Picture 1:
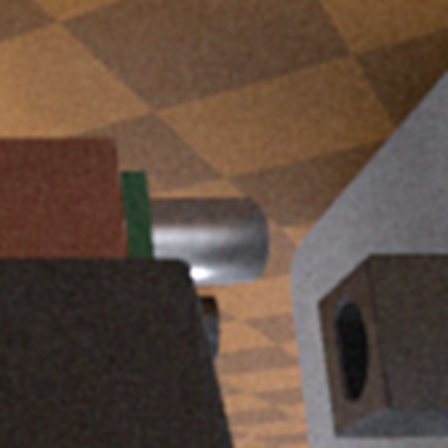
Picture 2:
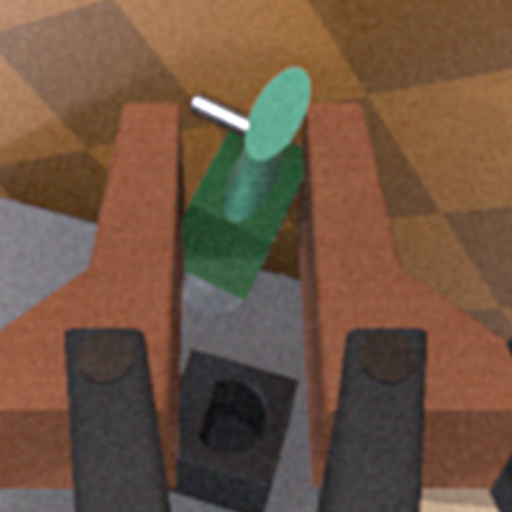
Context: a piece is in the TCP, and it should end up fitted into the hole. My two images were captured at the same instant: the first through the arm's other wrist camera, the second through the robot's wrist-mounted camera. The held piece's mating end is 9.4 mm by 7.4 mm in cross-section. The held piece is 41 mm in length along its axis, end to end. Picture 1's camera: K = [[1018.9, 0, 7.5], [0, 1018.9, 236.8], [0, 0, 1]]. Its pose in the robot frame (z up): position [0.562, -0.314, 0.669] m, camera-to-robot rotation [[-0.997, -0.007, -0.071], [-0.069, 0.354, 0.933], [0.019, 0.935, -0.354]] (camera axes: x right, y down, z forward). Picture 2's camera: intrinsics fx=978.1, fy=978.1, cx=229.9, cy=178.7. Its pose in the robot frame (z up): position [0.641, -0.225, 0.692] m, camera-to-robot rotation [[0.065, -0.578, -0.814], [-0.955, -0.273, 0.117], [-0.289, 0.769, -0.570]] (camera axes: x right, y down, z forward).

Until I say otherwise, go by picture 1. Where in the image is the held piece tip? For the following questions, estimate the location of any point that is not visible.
(250, 239)
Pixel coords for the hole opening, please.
(348, 350)
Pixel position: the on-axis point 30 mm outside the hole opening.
(45, 353)
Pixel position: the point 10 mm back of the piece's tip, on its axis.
(164, 241)
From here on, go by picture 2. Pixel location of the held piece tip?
(213, 282)
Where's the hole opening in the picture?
(228, 413)
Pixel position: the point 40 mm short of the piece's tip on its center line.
(275, 120)
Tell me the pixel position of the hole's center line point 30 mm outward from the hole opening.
(237, 299)
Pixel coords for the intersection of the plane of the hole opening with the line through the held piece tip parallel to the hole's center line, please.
(212, 306)
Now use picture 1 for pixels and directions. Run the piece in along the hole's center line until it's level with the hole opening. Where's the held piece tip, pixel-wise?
(309, 239)
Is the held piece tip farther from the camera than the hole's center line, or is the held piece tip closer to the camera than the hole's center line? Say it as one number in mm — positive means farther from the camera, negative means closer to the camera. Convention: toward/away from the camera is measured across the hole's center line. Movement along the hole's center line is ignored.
10.6
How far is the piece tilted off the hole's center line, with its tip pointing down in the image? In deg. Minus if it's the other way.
-1
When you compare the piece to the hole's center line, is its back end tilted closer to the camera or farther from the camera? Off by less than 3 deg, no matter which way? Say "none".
closer
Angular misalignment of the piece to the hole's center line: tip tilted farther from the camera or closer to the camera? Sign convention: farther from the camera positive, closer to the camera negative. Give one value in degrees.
10
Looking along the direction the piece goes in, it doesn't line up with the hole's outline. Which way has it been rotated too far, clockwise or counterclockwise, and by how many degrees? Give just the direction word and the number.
clockwise 7
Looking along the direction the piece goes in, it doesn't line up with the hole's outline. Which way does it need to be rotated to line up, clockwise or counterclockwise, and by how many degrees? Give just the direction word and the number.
counterclockwise 7
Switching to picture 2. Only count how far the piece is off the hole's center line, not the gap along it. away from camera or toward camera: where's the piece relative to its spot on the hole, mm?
away from camera, 15.4 mm
